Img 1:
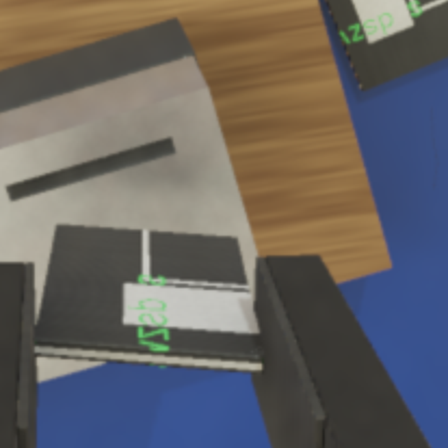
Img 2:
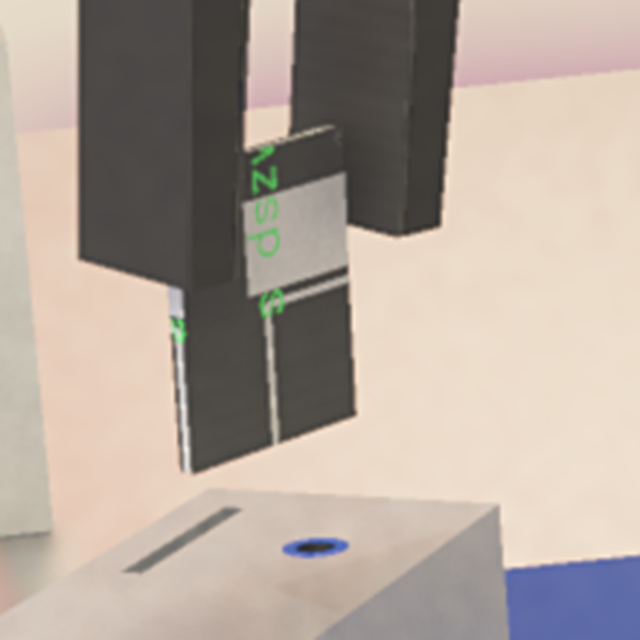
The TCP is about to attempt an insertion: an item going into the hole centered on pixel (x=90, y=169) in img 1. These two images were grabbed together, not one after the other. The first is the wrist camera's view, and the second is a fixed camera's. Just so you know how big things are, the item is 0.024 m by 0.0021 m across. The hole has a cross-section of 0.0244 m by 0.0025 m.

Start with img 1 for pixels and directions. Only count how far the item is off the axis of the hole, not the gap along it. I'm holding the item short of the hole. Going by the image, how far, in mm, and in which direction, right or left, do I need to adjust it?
7.1 mm, left

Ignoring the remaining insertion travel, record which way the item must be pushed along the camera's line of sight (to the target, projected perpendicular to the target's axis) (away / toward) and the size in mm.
Toward, 6.9 mm

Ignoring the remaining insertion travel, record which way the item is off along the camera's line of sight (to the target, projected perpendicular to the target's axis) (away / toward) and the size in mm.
Away, 6.9 mm

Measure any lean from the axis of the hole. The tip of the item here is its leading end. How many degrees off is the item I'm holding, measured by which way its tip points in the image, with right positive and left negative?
2°

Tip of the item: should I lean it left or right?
Left.

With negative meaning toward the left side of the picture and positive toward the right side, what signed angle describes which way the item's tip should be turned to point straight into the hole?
-2°

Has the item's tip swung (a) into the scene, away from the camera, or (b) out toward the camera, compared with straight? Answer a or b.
b

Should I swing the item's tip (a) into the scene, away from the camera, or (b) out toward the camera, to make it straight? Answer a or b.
a

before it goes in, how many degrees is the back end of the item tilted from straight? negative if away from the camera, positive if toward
-3°

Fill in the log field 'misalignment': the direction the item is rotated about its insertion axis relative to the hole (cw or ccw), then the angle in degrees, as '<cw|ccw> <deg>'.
cw 21

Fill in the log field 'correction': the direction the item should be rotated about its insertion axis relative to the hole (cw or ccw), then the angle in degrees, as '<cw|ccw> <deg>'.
ccw 21

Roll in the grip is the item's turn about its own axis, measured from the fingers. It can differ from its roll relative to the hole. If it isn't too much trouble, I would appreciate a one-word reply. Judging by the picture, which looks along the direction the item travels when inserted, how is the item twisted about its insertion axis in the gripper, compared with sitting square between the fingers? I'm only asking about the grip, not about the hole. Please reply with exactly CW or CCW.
CW

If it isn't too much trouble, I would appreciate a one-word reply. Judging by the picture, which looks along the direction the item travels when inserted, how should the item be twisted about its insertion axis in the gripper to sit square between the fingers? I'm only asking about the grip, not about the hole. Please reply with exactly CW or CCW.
CCW
